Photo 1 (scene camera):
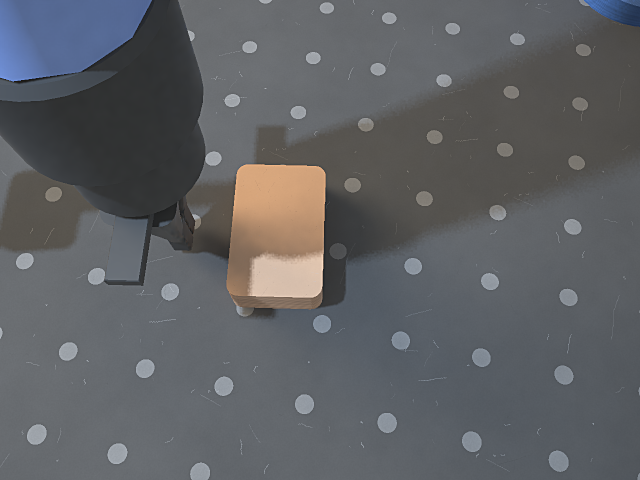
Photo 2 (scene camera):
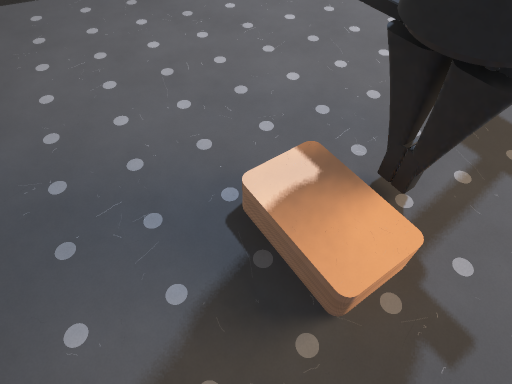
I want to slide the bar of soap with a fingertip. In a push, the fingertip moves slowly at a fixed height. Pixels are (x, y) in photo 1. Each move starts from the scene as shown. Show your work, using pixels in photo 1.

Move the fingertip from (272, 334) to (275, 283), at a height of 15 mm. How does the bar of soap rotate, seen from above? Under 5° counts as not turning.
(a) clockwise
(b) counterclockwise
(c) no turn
Center of mass: (279, 235)
The line of the push goes through the center of mass.
That leaves almost no lever to turn it.
Answer: c

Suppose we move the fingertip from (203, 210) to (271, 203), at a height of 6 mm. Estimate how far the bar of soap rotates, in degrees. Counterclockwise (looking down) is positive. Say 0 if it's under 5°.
Center of mass: (279, 235)
Looking along the push, its line passes 23 mm left of the center of mass.
Pushing on the left turns it clockwise.
Answer: -22
